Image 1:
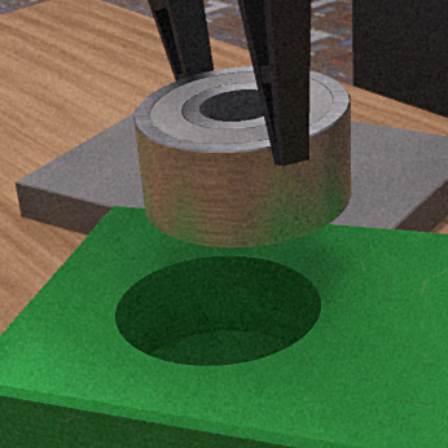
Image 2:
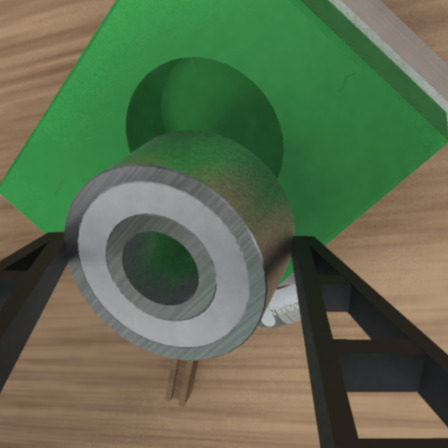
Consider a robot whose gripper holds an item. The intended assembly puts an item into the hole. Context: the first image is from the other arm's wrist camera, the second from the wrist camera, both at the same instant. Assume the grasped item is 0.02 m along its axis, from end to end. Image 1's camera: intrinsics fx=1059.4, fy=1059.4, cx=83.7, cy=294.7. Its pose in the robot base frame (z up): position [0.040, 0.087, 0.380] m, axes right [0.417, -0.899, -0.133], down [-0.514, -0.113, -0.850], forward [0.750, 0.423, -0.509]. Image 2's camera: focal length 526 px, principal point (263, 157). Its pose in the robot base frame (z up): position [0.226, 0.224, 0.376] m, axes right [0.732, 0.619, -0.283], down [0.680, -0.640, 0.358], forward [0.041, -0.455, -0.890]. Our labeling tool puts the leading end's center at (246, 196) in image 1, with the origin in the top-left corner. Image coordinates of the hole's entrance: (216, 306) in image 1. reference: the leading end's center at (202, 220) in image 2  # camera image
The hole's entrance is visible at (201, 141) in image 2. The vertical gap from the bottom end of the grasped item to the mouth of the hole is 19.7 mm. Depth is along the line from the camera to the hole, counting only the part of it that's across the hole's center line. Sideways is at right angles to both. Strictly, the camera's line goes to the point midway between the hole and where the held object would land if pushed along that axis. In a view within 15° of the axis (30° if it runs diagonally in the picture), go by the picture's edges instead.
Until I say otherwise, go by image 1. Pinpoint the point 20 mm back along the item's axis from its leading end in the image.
(240, 106)

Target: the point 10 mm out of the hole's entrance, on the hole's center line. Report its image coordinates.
(213, 265)

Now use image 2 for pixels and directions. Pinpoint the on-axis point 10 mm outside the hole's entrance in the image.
(185, 155)

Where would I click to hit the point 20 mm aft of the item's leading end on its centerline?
(160, 268)

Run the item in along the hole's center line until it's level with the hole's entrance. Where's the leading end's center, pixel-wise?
(232, 185)

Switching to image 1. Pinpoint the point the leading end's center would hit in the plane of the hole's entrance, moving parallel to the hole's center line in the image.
(251, 276)

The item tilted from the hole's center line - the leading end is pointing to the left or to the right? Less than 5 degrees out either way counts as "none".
none

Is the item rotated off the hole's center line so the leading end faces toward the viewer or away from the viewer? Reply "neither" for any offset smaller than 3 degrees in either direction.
neither

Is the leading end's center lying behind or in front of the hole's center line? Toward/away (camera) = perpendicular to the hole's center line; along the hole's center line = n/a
Behind

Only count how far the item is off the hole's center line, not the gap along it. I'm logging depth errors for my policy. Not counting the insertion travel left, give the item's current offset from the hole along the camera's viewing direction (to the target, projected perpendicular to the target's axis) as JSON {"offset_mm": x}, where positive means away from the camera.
{"offset_mm": 11.3}
